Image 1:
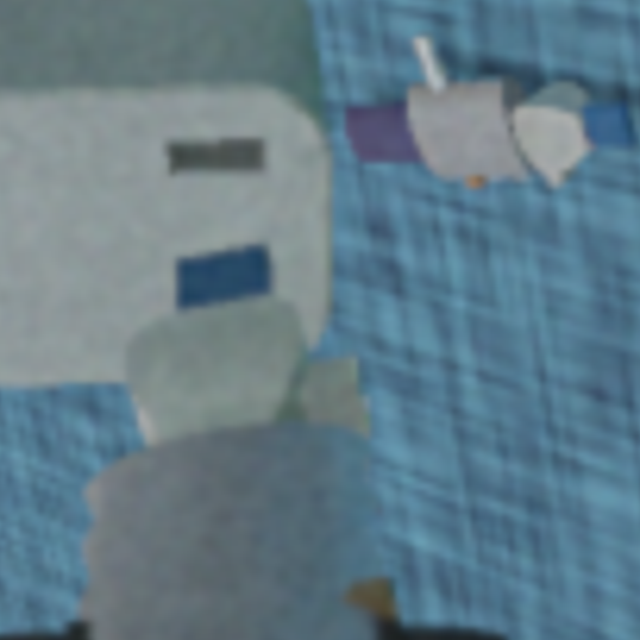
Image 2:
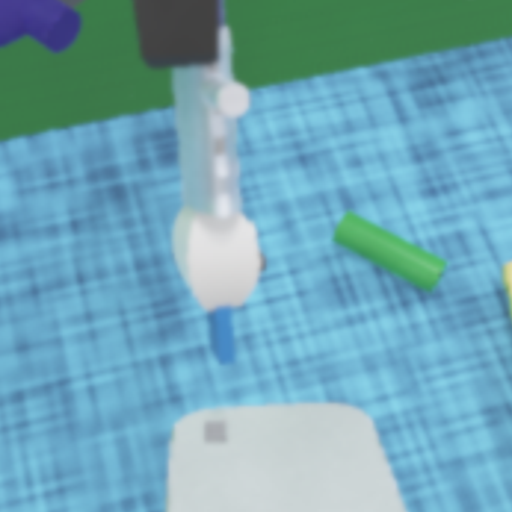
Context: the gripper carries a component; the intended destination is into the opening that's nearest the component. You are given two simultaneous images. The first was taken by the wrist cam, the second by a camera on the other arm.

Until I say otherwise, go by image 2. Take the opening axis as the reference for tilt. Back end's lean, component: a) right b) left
b
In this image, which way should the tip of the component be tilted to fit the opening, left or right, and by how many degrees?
Left, 2 degrees
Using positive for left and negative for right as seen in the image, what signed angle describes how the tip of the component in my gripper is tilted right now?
-2°
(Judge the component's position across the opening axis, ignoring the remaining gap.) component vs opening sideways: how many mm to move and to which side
1.2 mm, left
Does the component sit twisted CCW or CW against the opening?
It sits twisted 12° CCW.
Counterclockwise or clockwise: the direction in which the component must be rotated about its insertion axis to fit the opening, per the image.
clockwise
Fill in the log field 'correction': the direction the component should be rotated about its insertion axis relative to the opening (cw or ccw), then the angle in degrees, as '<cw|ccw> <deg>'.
cw 12
